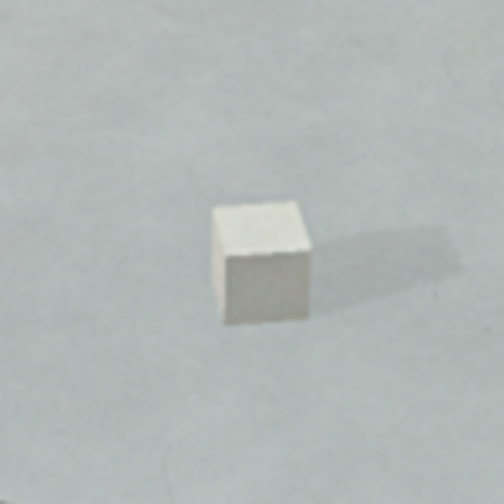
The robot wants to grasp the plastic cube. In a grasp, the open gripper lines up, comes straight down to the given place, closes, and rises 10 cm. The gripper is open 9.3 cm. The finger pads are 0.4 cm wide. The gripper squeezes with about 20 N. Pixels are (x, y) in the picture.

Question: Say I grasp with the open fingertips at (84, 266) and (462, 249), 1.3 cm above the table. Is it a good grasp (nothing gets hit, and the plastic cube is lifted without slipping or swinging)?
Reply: Yes
